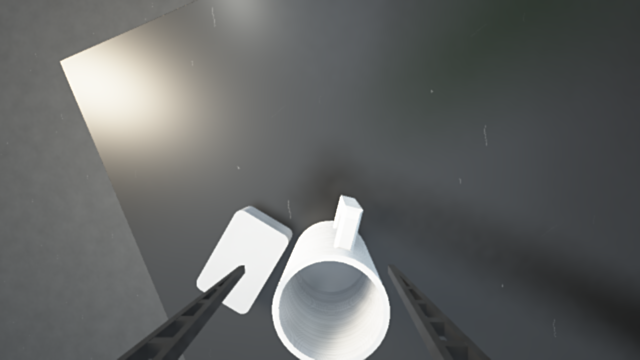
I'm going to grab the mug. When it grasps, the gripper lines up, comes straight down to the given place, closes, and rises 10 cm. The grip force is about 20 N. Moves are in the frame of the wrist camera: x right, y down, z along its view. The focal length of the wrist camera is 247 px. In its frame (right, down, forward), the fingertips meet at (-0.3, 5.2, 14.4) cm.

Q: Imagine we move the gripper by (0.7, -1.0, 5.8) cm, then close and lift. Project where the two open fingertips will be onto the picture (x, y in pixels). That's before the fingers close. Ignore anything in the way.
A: (274, 232) and (376, 231)

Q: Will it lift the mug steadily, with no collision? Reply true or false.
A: true

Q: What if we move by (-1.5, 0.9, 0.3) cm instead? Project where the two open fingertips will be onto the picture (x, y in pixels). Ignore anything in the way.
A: (221, 281) and (360, 281)

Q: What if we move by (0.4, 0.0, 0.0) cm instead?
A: (252, 269) and (395, 268)
